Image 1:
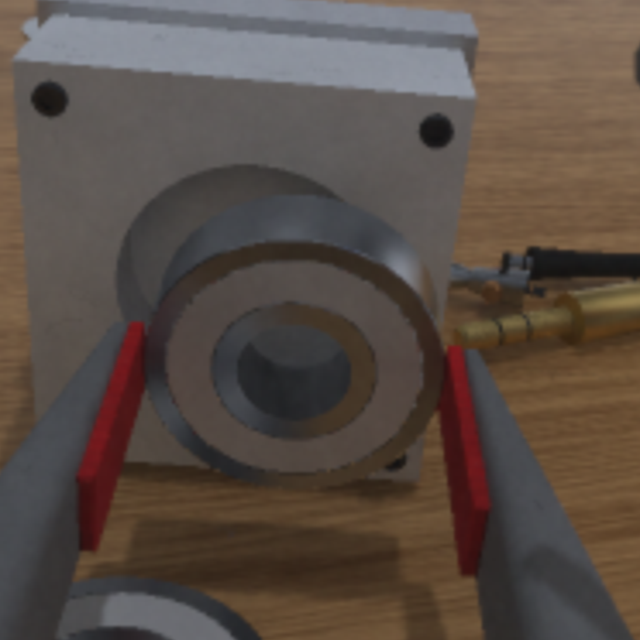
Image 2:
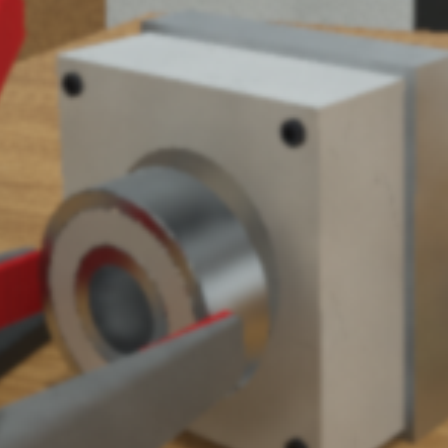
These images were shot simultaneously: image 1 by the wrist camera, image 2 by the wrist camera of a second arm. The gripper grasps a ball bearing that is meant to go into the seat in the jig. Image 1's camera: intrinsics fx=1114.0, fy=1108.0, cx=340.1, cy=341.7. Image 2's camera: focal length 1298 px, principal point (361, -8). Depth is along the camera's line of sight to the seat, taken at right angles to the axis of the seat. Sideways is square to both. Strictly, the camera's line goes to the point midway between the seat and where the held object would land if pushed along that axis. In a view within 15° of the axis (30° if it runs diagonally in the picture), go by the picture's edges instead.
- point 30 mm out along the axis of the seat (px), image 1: (236, 389)

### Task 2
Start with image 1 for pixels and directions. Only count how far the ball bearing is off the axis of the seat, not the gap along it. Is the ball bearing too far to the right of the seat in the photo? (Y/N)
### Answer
Y

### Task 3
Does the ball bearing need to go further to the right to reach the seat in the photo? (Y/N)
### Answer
N
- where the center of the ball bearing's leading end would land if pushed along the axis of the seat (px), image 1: (300, 289)
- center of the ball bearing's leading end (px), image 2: (178, 282)
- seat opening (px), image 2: (190, 259)
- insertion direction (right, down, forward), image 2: [0.60, -0.15, 0.79]
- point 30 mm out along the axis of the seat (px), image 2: (71, 311)
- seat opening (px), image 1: (251, 292)

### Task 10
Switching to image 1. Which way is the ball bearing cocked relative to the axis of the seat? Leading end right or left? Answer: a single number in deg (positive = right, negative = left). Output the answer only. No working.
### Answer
0

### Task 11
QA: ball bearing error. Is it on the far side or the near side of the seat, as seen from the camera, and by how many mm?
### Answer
Near side, 2 mm

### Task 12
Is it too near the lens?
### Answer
Yes
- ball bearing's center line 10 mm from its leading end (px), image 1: (295, 357)
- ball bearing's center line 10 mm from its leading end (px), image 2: (138, 301)
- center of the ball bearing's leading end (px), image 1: (298, 323)
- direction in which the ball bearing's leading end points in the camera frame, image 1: [0.01, -0.53, 0.85]
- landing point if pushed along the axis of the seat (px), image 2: (221, 263)
